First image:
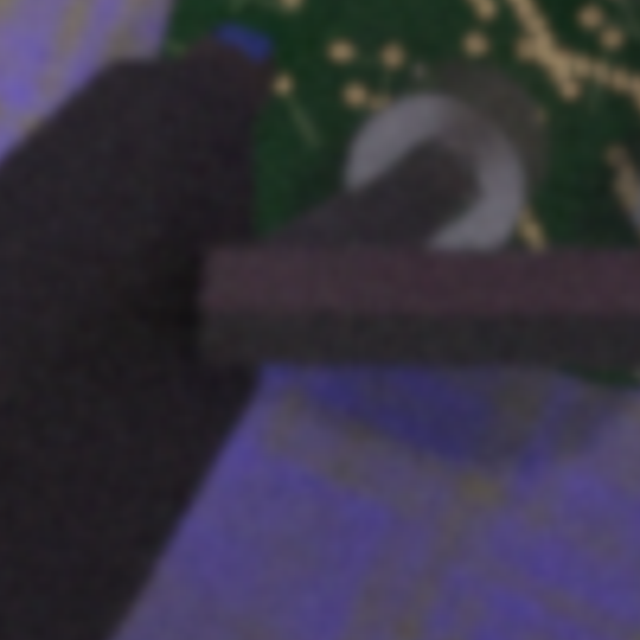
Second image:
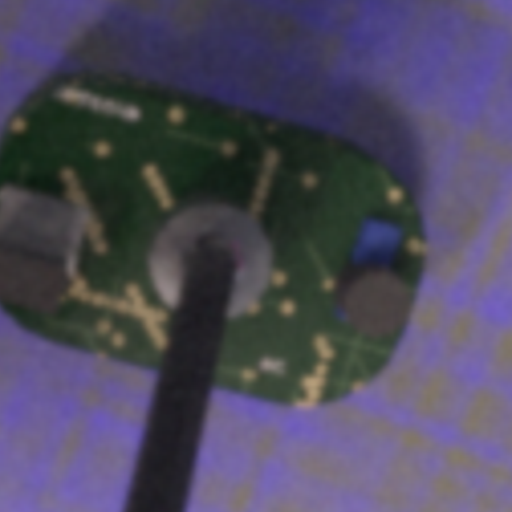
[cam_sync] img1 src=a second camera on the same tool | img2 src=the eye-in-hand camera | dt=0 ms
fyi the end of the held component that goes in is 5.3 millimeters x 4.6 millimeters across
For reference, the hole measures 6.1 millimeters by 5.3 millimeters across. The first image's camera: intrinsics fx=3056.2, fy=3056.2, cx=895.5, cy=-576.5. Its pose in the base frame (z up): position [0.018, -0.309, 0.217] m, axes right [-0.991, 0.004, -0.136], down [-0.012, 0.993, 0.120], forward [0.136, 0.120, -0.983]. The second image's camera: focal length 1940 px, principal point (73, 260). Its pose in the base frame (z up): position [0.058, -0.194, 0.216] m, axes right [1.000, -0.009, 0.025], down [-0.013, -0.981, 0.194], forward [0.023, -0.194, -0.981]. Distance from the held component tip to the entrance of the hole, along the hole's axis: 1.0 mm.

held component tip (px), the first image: (431, 189)
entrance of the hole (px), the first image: (435, 182)
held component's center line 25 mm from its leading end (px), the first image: (399, 213)
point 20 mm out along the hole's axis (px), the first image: (343, 300)
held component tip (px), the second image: (212, 263)
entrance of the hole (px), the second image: (211, 263)
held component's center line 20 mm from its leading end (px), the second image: (187, 368)
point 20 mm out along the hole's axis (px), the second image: (232, 305)
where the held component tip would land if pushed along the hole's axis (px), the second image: (211, 262)
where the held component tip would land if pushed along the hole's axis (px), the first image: (435, 184)
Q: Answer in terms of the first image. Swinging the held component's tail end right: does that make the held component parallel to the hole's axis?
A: no
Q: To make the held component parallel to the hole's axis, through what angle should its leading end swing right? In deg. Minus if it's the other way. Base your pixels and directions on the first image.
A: 12
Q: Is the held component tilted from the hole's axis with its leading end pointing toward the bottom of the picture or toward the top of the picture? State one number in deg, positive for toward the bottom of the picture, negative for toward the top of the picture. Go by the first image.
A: 18
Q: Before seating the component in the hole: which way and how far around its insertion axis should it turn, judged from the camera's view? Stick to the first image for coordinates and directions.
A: clockwise 16°
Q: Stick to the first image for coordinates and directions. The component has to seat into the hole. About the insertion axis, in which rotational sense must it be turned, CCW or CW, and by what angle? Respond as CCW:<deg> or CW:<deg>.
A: CW:16
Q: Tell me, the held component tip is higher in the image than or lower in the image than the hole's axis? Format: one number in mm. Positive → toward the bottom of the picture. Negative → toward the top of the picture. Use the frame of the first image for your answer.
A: 0.1
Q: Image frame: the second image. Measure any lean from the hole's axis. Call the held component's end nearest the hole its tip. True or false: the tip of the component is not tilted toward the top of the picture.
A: False
